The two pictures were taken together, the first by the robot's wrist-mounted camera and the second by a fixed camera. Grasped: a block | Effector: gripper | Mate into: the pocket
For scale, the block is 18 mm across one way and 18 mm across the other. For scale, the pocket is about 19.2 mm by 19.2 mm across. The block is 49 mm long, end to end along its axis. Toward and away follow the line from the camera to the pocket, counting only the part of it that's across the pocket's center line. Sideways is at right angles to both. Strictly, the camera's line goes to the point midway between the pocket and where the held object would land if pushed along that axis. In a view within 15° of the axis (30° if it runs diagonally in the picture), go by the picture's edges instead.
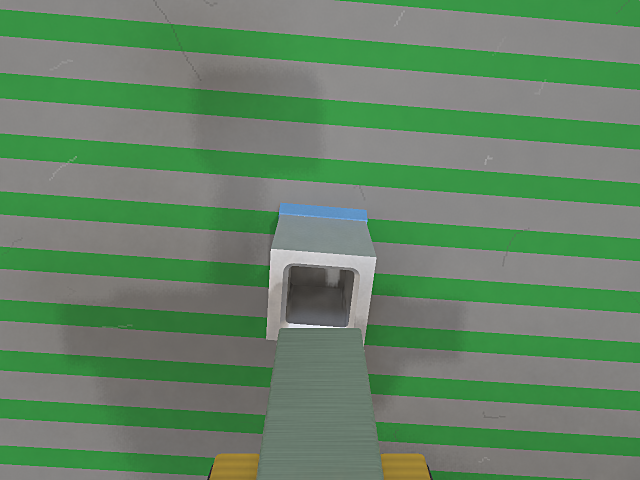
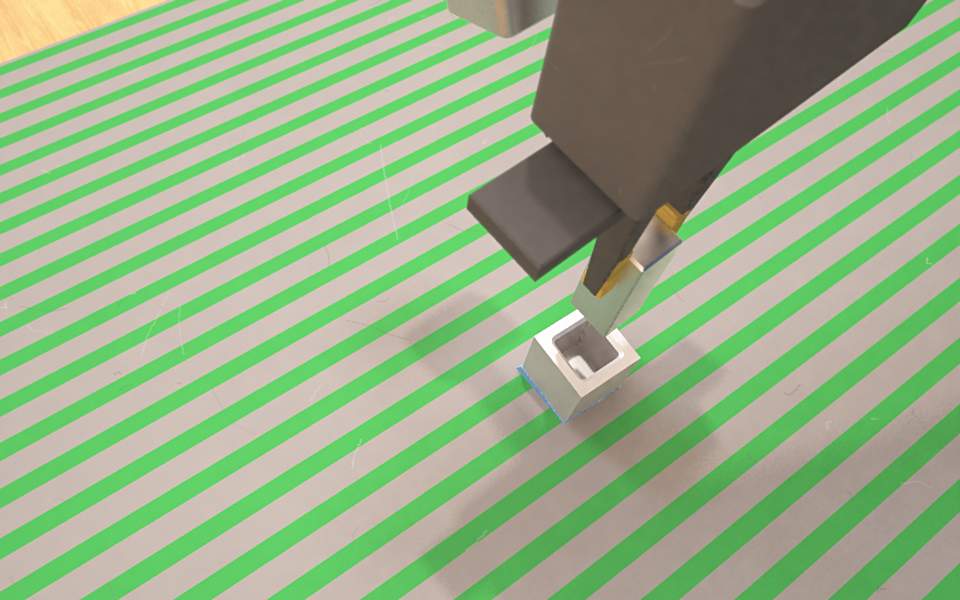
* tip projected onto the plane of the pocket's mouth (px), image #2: [584, 342]
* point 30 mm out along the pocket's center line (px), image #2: [606, 313]
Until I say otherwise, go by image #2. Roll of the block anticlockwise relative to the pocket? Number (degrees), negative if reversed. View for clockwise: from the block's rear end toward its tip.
5.0
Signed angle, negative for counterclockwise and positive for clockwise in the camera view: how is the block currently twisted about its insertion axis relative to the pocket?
-5.0°
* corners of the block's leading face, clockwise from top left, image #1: [283, 329], [356, 329], [354, 389], [285, 389]
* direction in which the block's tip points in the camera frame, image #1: [0.00, -0.36, 0.93]
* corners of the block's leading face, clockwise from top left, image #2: [572, 302], [604, 278], [635, 310], [603, 335]
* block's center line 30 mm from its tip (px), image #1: [319, 470]
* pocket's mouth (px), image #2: [587, 347]
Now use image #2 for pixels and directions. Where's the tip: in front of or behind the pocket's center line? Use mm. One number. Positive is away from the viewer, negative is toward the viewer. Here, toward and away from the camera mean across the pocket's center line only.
1
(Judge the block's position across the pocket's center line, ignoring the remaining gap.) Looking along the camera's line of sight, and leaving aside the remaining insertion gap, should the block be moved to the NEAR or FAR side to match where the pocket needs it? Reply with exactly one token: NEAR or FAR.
NEAR
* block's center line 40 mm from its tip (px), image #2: [635, 249]
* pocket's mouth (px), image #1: [319, 299]
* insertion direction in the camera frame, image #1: [0.00, -0.36, 0.93]
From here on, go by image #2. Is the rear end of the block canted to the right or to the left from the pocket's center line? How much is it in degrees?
0.0°
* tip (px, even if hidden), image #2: [604, 306]
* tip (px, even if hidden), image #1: [319, 360]
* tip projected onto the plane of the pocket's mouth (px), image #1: [319, 293]
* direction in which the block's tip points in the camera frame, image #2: [-0.10, 0.45, 0.89]
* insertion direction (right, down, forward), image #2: [-0.10, 0.45, 0.89]
